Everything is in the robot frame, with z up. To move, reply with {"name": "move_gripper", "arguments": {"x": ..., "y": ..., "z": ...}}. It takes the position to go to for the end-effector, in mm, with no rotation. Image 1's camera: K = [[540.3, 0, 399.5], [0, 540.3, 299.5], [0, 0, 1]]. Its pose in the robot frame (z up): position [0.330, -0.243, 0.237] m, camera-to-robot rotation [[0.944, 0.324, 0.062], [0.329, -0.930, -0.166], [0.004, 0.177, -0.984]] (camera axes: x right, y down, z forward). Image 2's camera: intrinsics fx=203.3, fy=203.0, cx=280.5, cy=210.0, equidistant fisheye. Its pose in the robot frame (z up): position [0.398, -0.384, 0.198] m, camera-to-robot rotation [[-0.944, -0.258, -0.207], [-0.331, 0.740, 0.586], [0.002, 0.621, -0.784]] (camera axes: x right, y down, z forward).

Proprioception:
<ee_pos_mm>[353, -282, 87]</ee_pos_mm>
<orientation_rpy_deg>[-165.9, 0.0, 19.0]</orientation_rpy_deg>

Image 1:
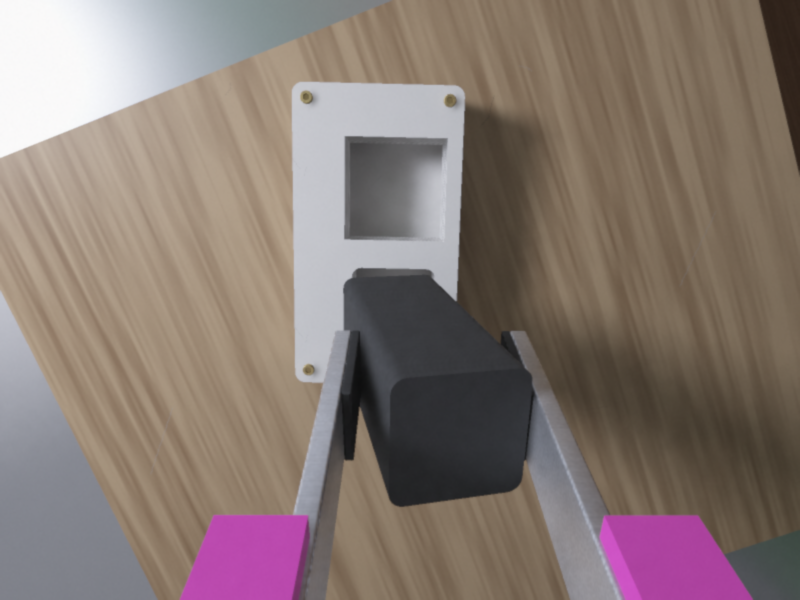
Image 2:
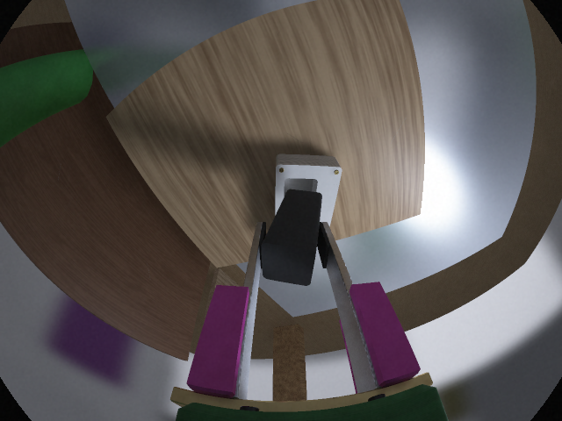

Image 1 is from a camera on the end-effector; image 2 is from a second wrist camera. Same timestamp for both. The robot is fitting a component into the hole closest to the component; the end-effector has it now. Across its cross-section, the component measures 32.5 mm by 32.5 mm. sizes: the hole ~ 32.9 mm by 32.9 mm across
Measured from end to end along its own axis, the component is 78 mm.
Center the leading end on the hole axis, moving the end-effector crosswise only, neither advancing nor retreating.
{"name": "move_gripper", "arguments": {"x": 354, "y": -282, "z": 87}}

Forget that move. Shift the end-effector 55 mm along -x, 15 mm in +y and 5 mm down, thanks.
{"name": "move_gripper", "arguments": {"x": 298, "y": -267, "z": 82}}
